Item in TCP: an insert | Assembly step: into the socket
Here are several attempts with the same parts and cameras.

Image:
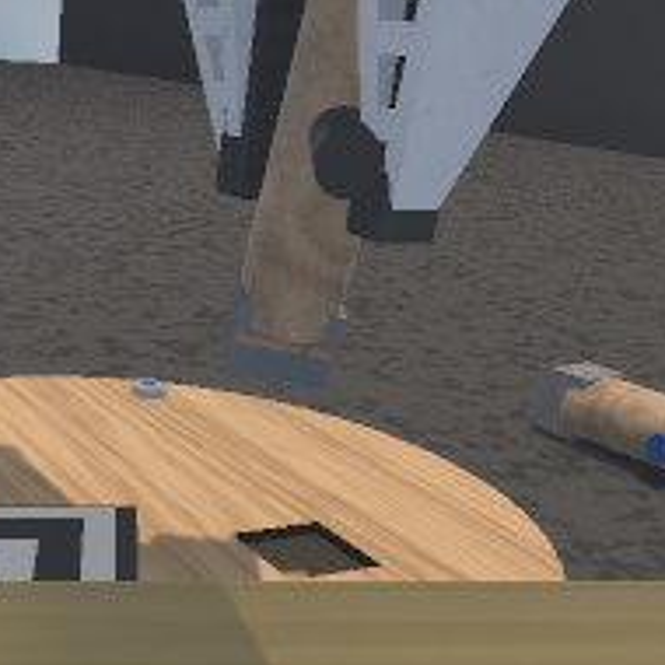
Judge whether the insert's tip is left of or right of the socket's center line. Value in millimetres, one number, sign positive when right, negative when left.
-7.8

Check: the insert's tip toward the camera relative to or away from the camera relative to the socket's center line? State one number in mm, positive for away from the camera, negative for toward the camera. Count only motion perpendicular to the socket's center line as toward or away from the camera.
+2.6

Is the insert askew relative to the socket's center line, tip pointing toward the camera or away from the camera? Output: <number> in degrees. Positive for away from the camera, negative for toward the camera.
+9

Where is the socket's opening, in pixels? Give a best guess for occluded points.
(305, 549)

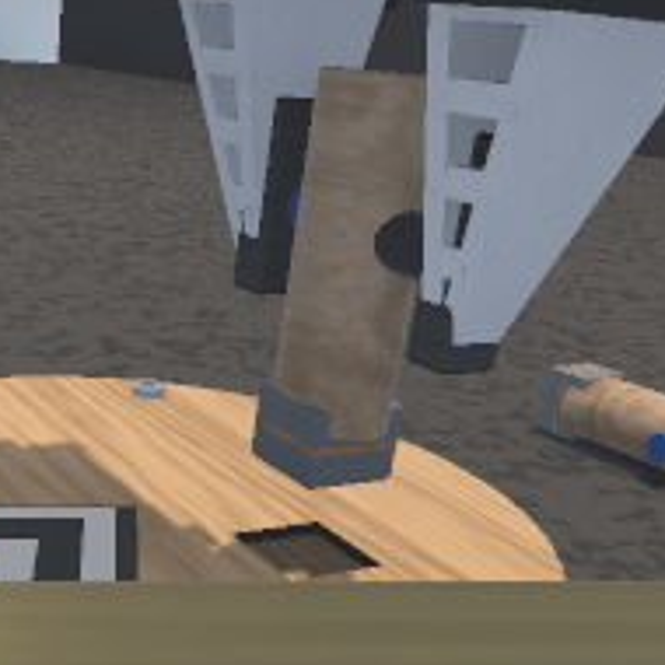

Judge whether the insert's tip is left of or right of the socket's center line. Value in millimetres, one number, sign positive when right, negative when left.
0.0

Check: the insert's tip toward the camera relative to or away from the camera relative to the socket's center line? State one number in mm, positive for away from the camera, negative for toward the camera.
0.0

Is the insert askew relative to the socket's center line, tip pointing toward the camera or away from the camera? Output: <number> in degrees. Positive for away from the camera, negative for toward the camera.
0

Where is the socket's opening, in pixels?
(305, 549)

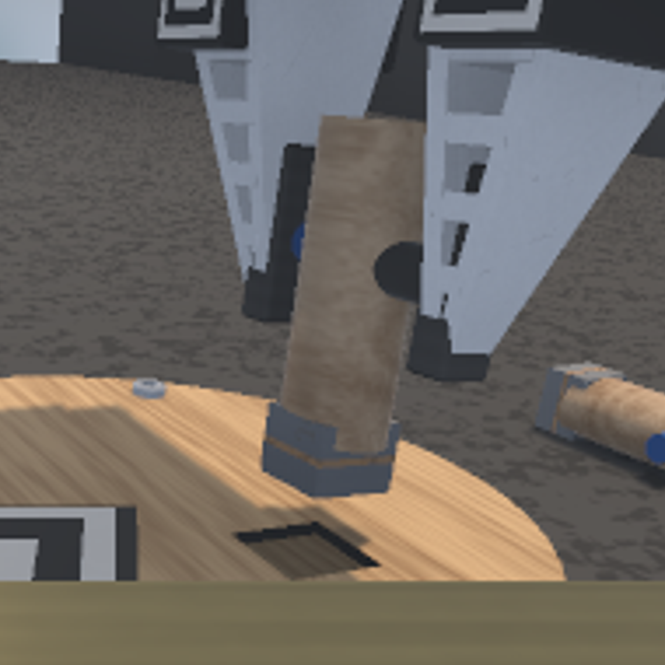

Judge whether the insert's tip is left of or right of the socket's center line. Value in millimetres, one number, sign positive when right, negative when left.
+0.9

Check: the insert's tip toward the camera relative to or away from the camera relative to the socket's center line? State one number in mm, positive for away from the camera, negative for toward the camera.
+9.8

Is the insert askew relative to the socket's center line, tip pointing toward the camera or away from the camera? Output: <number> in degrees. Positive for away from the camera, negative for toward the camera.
-4

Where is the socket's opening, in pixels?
(305, 549)

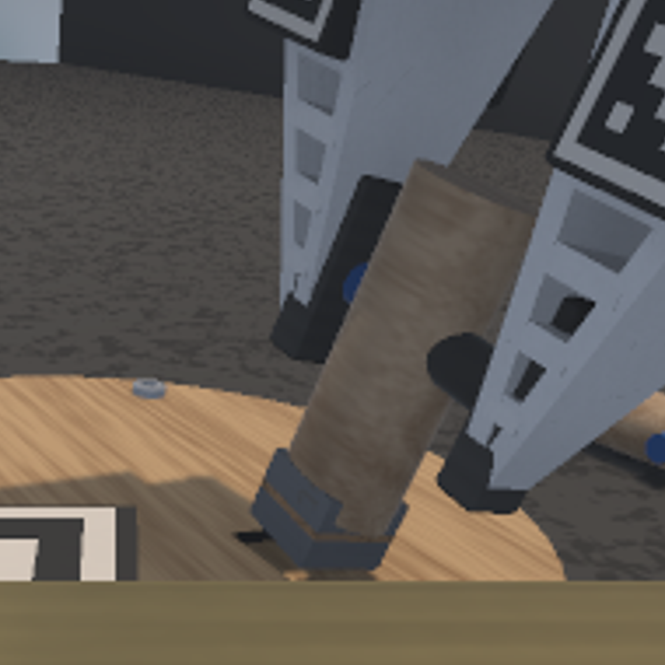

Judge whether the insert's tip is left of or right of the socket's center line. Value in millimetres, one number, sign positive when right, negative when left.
+0.7

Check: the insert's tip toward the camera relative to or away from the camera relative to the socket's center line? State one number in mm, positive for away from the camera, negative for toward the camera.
-3.3

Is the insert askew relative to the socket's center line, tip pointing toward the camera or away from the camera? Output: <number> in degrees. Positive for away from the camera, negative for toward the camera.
+2

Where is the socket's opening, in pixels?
(305, 549)

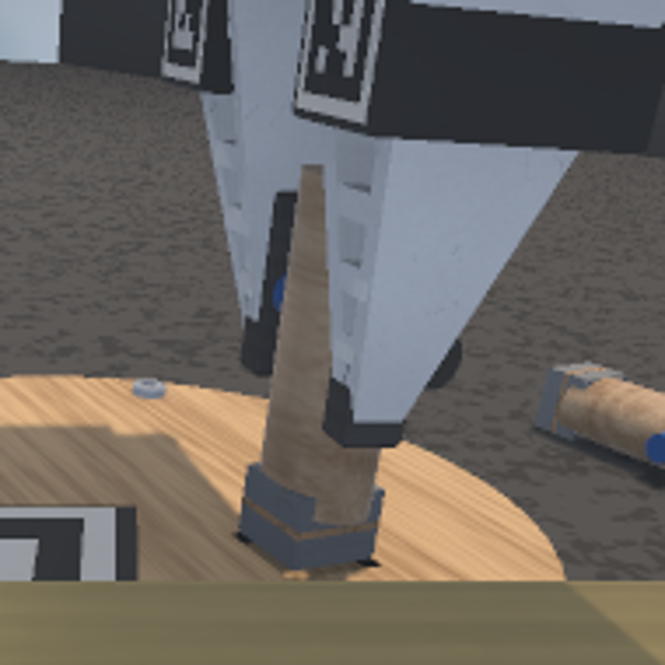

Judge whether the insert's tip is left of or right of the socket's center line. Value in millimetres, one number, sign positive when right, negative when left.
-0.2

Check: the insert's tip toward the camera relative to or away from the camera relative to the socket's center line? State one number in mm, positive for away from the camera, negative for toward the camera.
-0.2

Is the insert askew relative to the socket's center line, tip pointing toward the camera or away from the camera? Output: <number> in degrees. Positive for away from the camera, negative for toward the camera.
0

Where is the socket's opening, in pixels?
(305, 549)

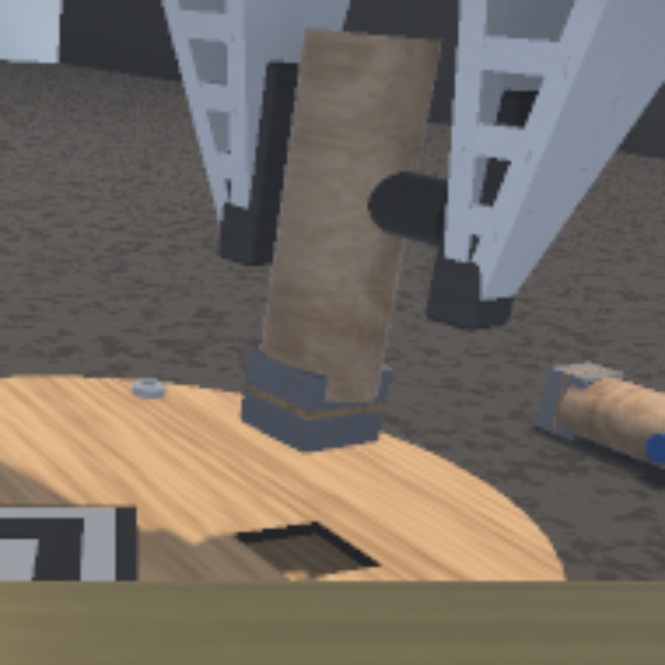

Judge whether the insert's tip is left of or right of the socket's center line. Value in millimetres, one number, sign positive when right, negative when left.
-2.0

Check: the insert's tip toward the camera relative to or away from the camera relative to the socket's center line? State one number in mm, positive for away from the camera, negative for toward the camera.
+2.2

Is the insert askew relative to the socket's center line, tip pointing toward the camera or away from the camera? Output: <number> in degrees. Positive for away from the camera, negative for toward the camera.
0

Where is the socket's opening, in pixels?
(305, 549)

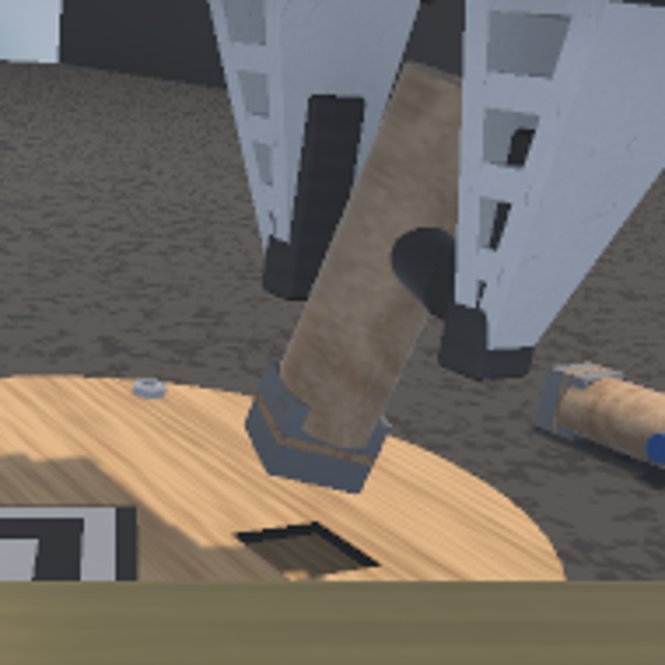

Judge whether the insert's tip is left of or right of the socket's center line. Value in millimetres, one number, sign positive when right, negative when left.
-2.6

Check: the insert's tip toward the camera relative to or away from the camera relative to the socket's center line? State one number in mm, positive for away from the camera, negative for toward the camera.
-1.9

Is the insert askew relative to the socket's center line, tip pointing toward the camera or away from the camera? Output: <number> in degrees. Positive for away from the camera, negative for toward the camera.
+3

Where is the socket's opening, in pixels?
(305, 549)

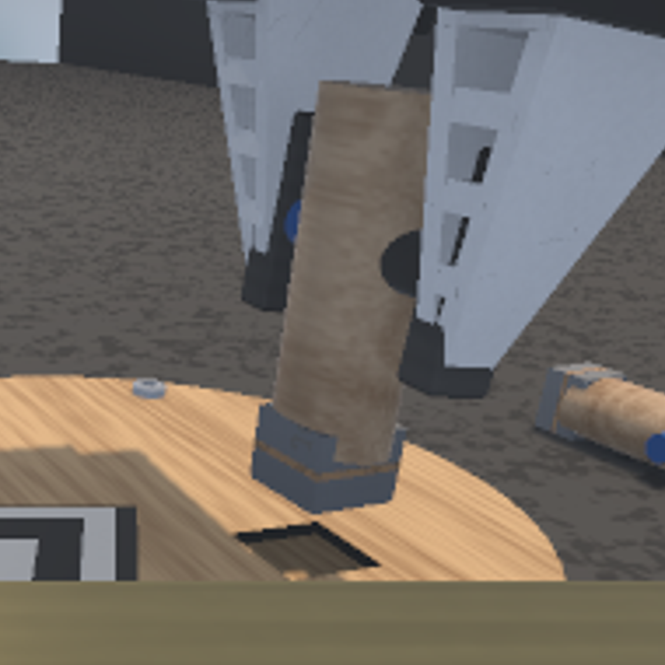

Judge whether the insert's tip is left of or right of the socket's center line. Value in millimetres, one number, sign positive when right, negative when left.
+0.6

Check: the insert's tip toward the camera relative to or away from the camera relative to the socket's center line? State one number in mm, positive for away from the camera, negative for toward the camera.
-4.6

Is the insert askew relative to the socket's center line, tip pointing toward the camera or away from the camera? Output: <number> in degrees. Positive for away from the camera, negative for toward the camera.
0

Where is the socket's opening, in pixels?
(305, 549)
